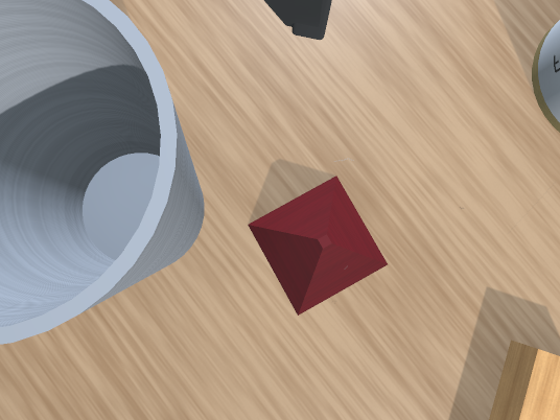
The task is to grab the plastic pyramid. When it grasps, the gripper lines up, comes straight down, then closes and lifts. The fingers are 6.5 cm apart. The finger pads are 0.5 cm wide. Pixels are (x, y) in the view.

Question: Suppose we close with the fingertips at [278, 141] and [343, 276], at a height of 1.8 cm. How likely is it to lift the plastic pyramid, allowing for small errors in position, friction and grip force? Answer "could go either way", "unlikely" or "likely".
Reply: could go either way
